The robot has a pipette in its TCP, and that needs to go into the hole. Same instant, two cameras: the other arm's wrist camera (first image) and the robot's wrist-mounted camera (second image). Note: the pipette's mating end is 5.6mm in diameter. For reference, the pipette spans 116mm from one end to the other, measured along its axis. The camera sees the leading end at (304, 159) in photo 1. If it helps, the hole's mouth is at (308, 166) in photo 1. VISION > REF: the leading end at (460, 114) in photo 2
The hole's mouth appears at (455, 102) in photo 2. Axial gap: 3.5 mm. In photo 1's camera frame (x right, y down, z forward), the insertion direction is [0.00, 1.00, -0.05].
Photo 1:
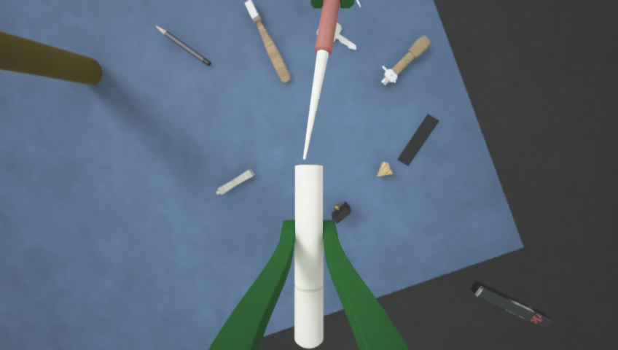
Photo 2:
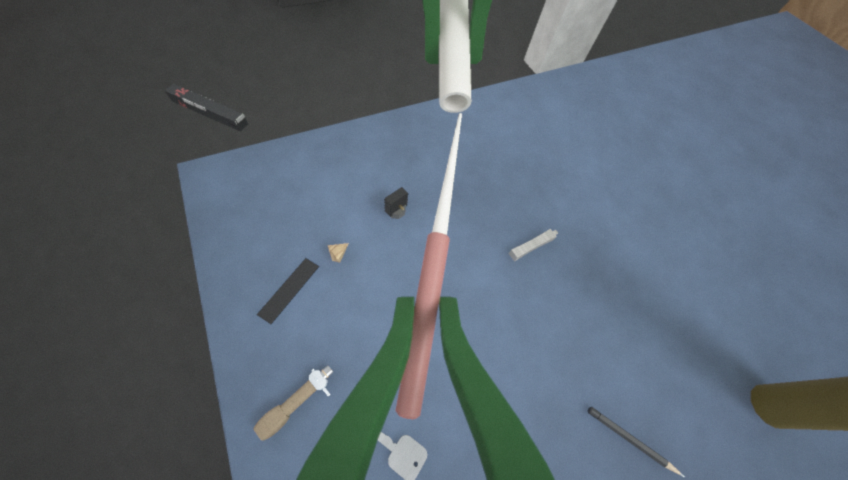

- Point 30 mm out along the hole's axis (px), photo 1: (308, 102)
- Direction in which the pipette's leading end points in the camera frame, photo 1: [-0.17, 0.98, -0.05]
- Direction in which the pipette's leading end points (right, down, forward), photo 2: [0.18, -0.95, 0.24]
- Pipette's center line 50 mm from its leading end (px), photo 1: (321, 58)
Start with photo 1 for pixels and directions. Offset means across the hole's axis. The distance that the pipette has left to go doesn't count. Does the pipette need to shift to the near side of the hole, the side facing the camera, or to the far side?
near
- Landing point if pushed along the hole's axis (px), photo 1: (304, 166)
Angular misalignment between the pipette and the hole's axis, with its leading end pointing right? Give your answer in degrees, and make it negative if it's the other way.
-10
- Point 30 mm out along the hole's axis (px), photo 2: (456, 169)
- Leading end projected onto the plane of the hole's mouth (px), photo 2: (460, 106)
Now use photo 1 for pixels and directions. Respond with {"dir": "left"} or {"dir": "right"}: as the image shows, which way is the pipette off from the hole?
{"dir": "left"}
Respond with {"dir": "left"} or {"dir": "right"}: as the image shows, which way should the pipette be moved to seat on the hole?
{"dir": "right"}
